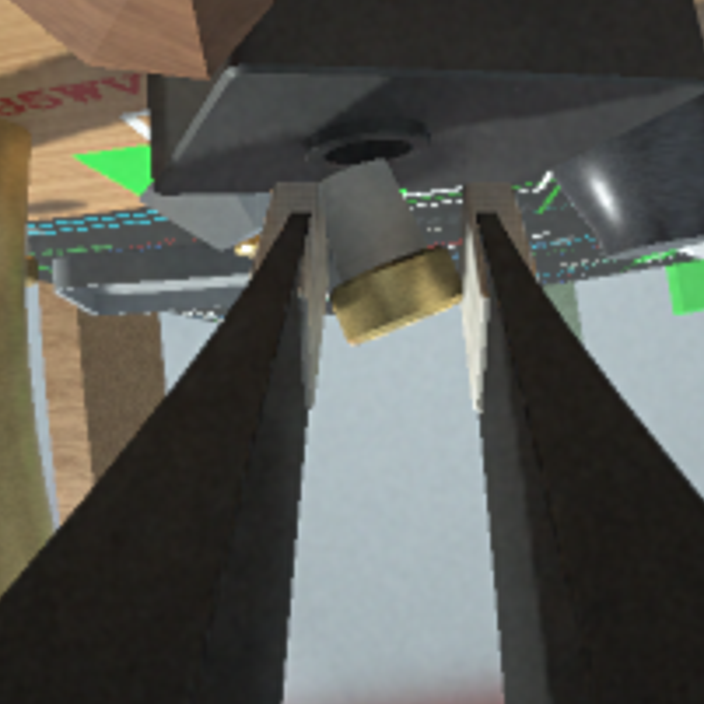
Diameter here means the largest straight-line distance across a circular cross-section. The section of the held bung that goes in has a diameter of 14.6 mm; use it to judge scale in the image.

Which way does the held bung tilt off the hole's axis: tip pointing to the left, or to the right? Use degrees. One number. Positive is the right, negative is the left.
-15.0

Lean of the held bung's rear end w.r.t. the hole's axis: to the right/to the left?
Right

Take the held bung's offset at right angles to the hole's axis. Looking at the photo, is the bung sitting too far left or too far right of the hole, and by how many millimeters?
Too far left, 3.6 mm

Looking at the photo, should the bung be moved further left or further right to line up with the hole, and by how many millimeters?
Further right, 3.6 mm

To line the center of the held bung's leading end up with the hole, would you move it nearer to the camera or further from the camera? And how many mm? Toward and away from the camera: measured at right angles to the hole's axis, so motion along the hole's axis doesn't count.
Unclear from this view: probably between 7.0 mm nearer and 3.0 mm further. A closer look or another angle would help.

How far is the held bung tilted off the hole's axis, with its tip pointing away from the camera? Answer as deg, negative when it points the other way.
-0.9
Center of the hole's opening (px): (368, 152)
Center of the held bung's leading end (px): (349, 176)
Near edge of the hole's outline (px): (367, 140)
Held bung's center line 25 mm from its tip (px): (408, 320)
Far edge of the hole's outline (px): (369, 163)
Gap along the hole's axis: 3.8 mm
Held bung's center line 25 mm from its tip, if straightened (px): (368, 330)
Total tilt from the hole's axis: 15.0 degrees
